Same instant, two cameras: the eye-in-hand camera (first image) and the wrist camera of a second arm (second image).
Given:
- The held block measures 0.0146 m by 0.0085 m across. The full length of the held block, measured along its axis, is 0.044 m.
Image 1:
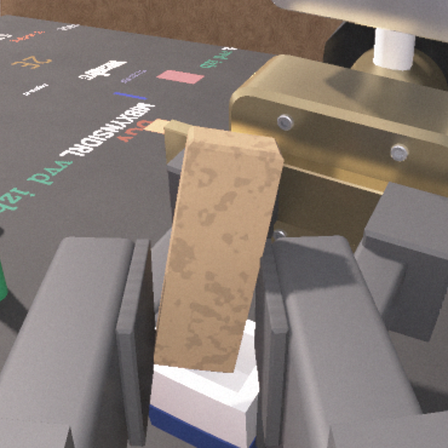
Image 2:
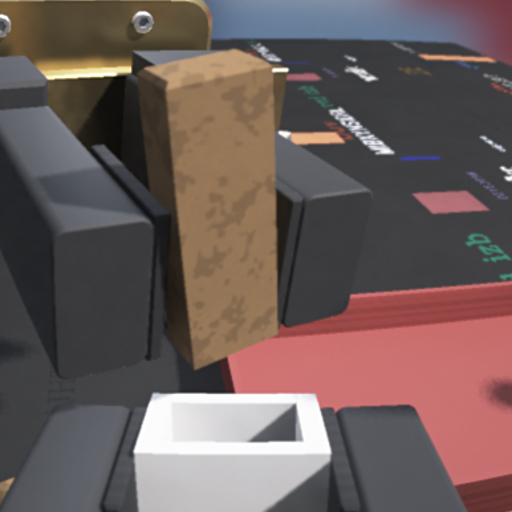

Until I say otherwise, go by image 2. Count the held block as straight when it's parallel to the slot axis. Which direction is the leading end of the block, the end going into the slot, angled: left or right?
right

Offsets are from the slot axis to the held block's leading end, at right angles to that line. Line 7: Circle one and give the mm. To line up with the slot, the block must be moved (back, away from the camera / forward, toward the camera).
Forward, toward the camera, 8.7 mm

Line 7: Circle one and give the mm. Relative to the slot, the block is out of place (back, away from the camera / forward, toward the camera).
Back, away from the camera, 8.7 mm

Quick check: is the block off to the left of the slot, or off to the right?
It's off to the left.

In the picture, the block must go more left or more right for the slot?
More right

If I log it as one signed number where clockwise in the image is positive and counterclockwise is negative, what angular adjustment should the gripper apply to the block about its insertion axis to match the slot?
31°

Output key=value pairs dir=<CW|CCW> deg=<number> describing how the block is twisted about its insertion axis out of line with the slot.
dir=CCW deg=31

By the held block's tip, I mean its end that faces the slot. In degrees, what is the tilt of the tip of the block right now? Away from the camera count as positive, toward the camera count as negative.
+21°

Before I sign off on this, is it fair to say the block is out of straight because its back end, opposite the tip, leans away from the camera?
No
